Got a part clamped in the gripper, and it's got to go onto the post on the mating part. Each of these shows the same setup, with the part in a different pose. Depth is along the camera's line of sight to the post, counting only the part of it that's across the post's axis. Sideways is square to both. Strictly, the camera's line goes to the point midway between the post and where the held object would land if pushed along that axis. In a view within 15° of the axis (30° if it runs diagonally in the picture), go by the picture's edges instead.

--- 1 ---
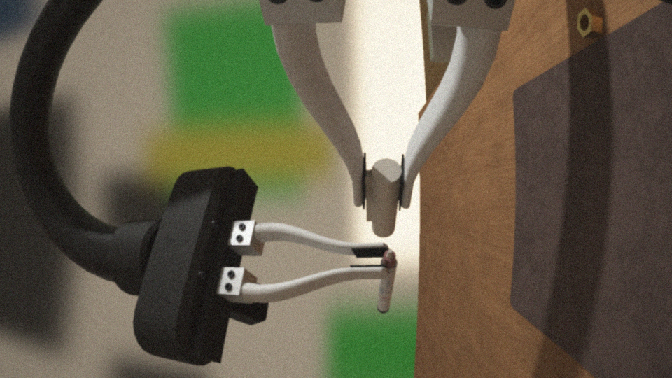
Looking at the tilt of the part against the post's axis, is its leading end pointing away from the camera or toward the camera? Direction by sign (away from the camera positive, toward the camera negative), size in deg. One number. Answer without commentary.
0

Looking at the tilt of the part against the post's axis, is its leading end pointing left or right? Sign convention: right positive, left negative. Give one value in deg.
0
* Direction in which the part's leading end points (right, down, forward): [0.08, 0.54, 0.84]

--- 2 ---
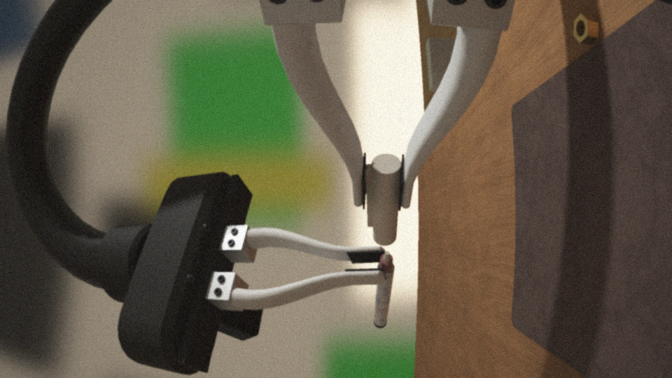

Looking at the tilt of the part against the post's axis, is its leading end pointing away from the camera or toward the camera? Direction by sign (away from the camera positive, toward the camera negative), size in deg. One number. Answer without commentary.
-6

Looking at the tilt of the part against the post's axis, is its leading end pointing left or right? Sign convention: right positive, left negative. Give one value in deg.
1
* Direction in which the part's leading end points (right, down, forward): [0.08, 0.68, 0.73]

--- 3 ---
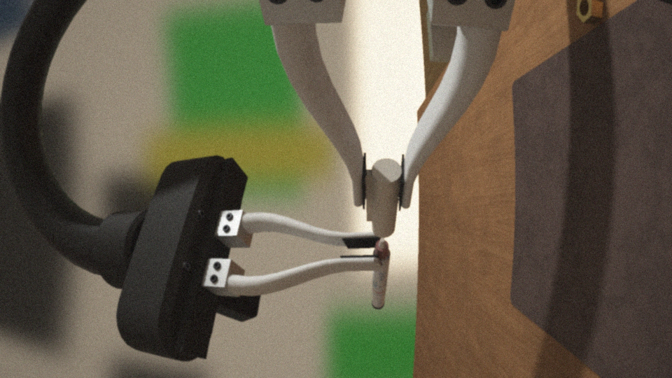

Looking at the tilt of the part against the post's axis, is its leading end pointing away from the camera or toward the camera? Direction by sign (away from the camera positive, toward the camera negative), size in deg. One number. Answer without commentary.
0

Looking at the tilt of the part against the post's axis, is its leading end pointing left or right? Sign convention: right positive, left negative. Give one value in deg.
0
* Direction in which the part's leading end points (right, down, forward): [0.08, 0.54, 0.84]

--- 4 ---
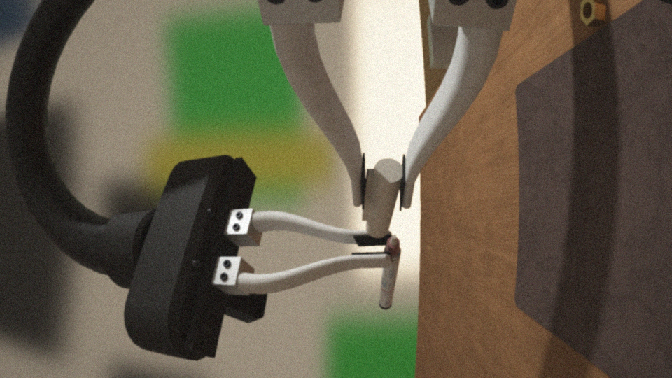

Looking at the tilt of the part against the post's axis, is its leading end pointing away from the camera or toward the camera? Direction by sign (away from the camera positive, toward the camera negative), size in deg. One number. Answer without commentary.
1

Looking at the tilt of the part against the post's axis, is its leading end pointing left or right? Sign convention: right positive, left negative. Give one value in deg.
-5
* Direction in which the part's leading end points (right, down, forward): [0.00, 0.54, 0.84]

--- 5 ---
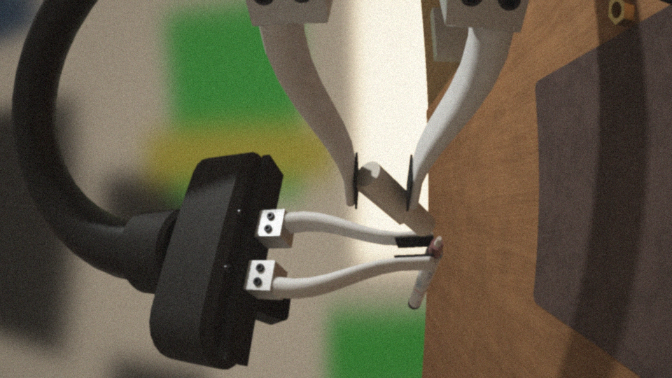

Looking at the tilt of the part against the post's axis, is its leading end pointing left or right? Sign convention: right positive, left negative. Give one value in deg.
33
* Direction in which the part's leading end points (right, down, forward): [0.62, 0.49, 0.61]
